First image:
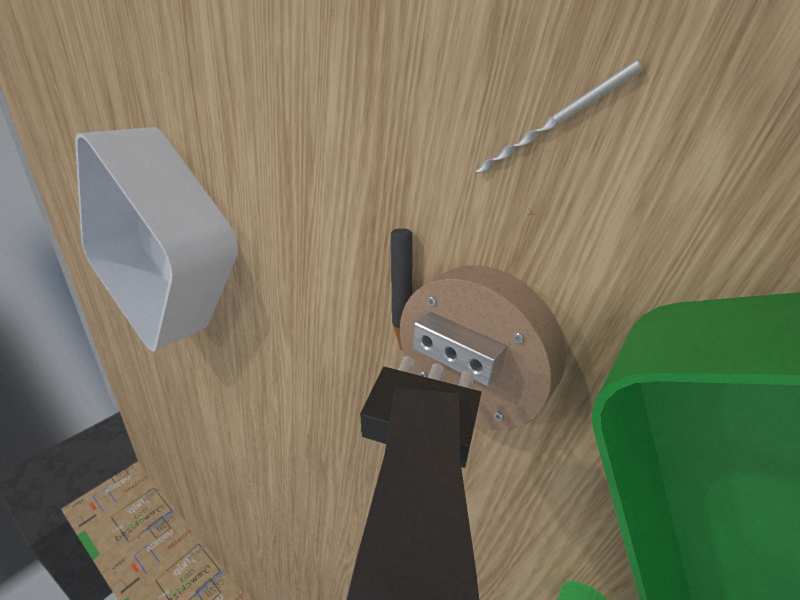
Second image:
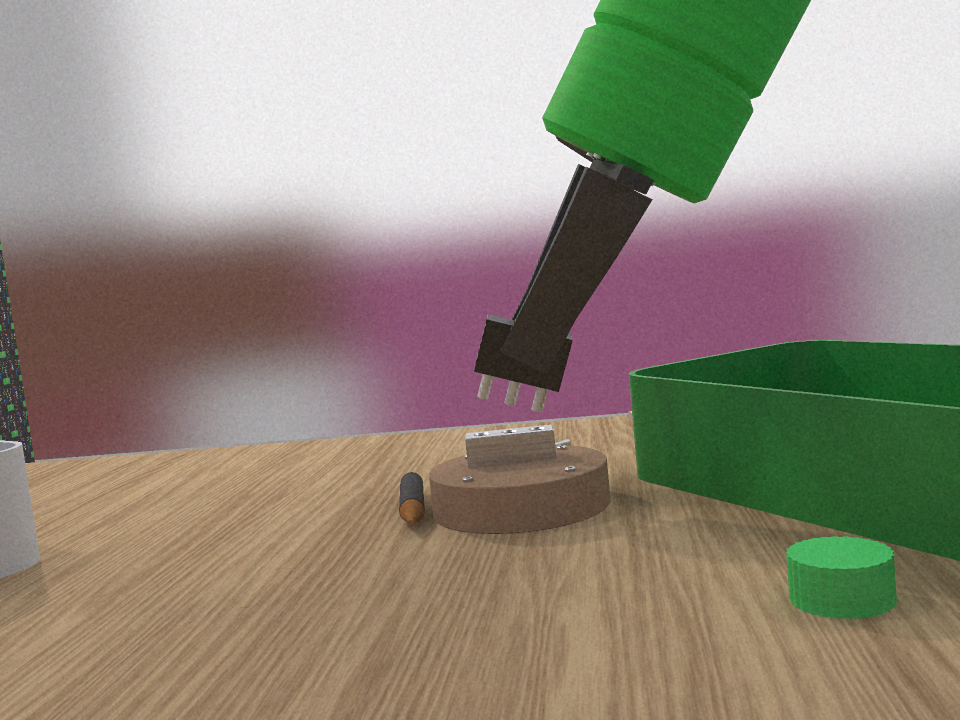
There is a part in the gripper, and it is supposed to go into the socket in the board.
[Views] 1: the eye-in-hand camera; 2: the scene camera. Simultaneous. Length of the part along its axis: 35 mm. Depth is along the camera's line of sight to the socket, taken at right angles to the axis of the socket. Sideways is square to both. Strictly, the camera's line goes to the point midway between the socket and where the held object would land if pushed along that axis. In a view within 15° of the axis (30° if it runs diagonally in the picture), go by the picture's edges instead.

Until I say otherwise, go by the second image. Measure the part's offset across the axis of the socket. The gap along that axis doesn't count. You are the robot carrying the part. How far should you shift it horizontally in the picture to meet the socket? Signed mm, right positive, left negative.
-1.5 mm
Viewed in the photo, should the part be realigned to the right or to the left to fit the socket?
Left
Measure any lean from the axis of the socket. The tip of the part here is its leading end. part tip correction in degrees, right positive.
19
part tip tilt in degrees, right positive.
-19
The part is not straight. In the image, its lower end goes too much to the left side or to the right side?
left
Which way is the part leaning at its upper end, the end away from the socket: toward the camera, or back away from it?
Toward the camera
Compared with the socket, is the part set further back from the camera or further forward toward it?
Further back
